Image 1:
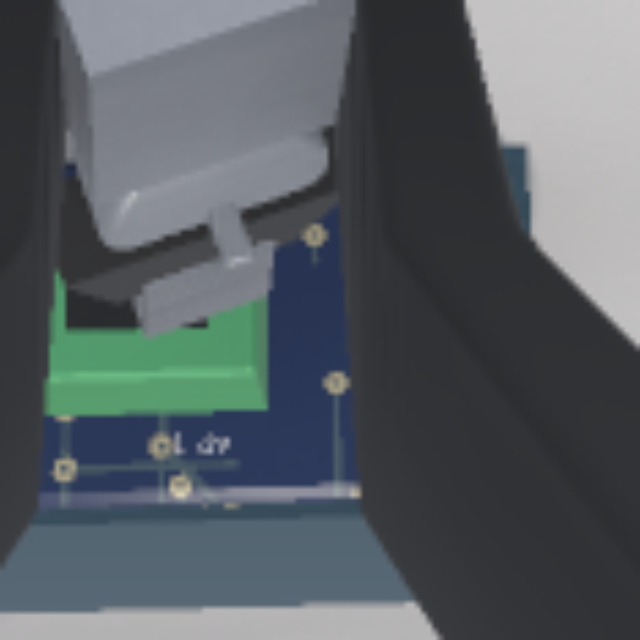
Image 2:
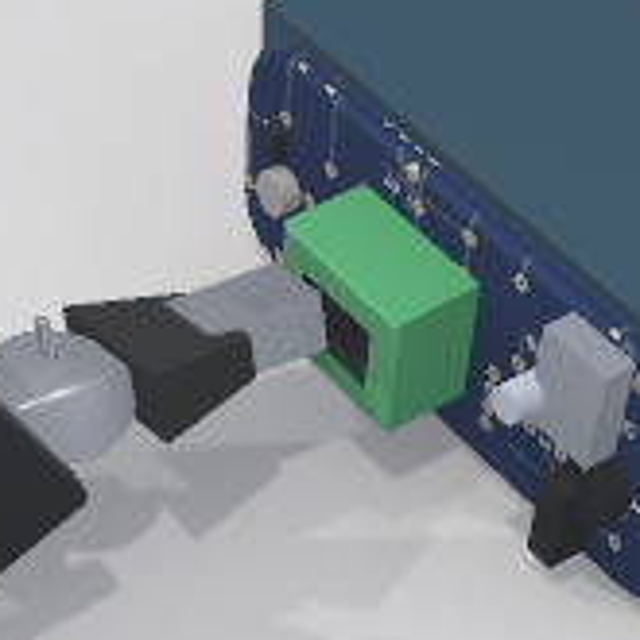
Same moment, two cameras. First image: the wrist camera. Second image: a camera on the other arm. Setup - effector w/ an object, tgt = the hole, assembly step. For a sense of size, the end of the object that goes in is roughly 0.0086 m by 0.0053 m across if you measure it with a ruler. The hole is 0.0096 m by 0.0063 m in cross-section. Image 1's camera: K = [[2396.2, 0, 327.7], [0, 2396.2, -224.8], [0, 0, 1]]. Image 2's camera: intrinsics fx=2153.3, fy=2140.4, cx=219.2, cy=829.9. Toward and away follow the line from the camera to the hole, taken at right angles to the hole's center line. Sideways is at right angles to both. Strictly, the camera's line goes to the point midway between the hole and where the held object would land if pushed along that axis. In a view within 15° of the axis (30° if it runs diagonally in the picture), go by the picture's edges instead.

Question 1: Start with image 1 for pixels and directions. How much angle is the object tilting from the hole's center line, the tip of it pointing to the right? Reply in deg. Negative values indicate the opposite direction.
-6

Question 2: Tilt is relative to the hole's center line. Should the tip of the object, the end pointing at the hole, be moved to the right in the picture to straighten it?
Yes

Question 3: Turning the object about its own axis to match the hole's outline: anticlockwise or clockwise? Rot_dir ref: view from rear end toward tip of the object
Clockwise

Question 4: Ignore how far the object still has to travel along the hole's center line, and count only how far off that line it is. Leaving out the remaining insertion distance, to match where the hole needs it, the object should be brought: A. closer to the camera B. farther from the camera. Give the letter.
B

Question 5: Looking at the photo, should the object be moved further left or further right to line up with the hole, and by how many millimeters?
Further left, 3.5 mm

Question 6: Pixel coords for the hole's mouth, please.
[137, 282]

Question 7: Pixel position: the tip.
[194, 282]

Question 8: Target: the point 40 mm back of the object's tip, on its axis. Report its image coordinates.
[204, 43]

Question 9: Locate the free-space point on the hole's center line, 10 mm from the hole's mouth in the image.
[117, 234]

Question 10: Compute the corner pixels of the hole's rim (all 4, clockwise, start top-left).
[68, 239], [209, 234], [208, 327], [64, 331]

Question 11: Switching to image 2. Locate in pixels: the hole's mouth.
[333, 329]

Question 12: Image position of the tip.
[300, 304]

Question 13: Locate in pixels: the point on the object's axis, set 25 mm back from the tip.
[45, 398]

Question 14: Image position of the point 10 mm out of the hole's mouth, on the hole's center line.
[241, 375]

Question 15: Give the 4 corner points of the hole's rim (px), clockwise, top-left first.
[302, 270], [370, 333], [364, 387], [299, 325]

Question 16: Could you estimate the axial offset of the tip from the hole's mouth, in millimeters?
0.7 mm

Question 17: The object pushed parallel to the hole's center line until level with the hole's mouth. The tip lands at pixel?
[307, 301]

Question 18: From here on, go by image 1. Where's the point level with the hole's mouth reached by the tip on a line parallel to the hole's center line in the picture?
[195, 285]
